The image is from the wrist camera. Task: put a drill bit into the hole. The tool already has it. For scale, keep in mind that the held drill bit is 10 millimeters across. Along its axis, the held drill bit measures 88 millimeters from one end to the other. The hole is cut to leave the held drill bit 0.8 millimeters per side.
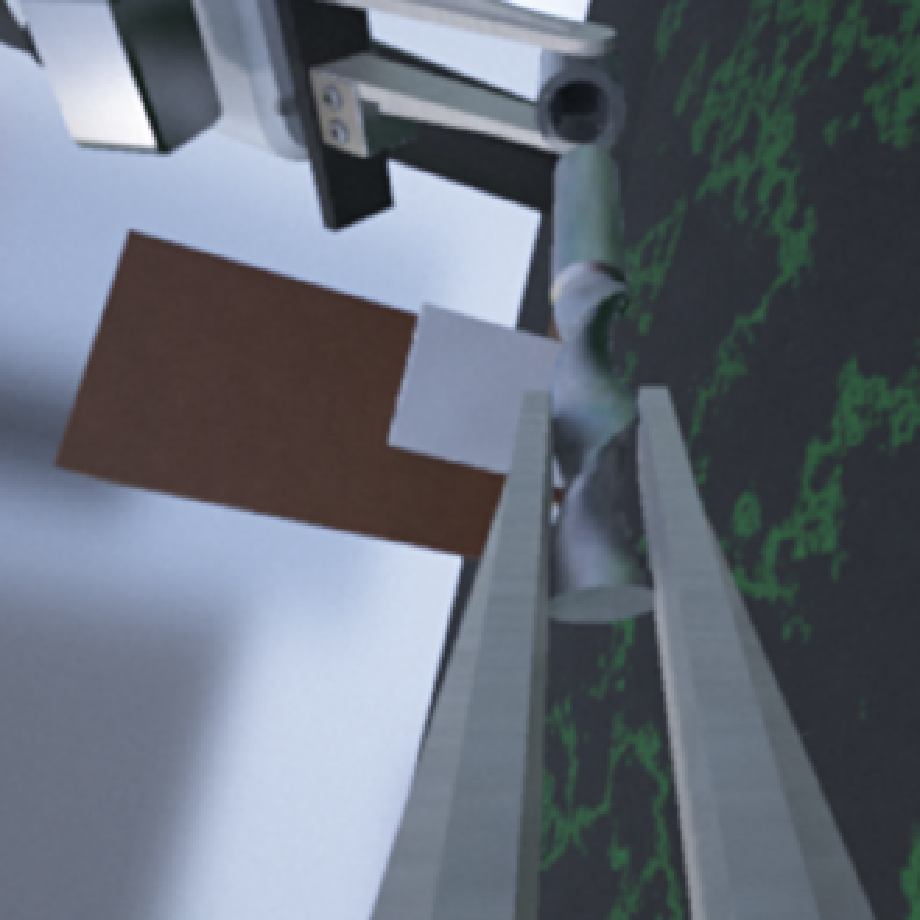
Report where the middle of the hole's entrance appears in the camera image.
[580, 113]
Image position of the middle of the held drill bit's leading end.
[586, 173]
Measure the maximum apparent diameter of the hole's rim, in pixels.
63 px
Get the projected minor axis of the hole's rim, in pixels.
62 px
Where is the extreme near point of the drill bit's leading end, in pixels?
[585, 148]
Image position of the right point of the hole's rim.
[611, 112]
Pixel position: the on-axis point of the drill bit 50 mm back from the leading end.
[592, 345]
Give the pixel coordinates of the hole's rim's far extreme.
[581, 144]
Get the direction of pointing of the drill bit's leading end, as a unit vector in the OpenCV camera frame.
[-0.02, -0.64, 0.77]
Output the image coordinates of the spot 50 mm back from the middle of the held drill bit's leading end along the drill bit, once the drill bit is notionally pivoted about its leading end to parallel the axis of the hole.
[592, 345]
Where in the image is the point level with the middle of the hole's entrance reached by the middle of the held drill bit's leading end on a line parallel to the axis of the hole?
[584, 114]
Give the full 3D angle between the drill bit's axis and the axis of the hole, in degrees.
0°
